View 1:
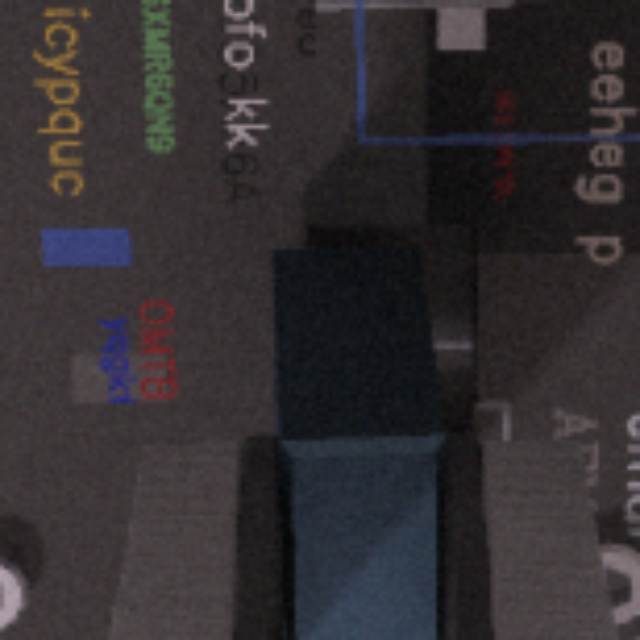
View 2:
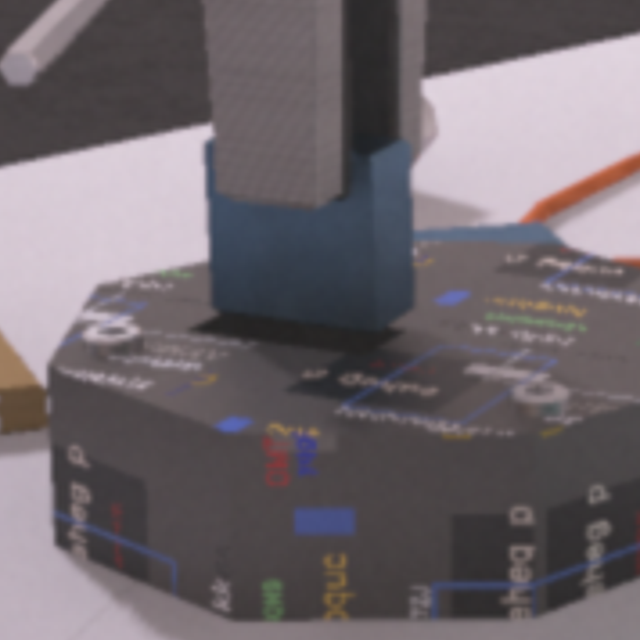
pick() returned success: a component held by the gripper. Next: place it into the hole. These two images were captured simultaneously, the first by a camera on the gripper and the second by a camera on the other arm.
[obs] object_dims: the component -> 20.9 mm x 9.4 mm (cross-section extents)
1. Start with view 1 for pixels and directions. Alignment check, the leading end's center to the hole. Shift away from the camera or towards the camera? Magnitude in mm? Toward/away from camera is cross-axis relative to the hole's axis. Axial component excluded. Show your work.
View 1: leading end at [347, 384], hole at [392, 378]
View 2: leading end at [314, 312], hole at [297, 330]
Let g be the gap along the axis, d the offset away from view 1's camera, and s the offset to the right in view 1
s ≈ -2.9 mm
In view 1 it looks 0.3 mm out along the axis: 0.56 g + 0.83 d + 0.01 s = 0.3
In view 2 it looks 2.1 mm out along the axis: 0.95 g + 0.14 d - 0.26 s = 2.1
Solving: g = 1.5 mm, d = -0.6 mm
Answer: Away, 0.6 mm

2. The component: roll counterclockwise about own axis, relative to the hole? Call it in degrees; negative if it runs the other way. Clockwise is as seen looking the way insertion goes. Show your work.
Across its leading end, its midline runs from [284, 386] to [410, 382]
Matched to the hole, that would run from [284, 386] to [410, 382]
So it's rolled about 0°
Answer: 0

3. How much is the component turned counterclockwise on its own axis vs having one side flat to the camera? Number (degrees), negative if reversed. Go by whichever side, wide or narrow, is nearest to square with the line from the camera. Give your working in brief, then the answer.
Across its leading end, its midline runs from [284, 386] to [410, 382]
Square to the camera, that would run from [285, 390] to [409, 378]
So it's rolled about 4° clockwise
Answer: -4

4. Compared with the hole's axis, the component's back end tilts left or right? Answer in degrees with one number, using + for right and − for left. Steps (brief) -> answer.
Leading end at [347, 384]
20 mm back along its center line: [364, 586]
If it were straight, that would be at [348, 587]
The difference has a component of 16.4 px right
At about 17.31 px/mm, that's 16.4 / 17.31 = 0.9 mm
Its back end leans asin(0.9 / 20) = 3° that way, so its leading end points left
Answer: 3

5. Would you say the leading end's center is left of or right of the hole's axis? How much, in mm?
Left, 2.9 mm

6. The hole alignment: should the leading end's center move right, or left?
Right
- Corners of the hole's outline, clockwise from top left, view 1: [306, 226], [477, 224], [476, 524], [311, 526]
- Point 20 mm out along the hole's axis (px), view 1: [399, 578]
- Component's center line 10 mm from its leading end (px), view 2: [311, 231]
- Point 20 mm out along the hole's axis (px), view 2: [294, 164]
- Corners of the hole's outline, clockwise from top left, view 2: [184, 331], [233, 306], [408, 330], [364, 356]
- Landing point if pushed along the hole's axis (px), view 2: [314, 324]
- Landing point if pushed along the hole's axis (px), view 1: [347, 371]
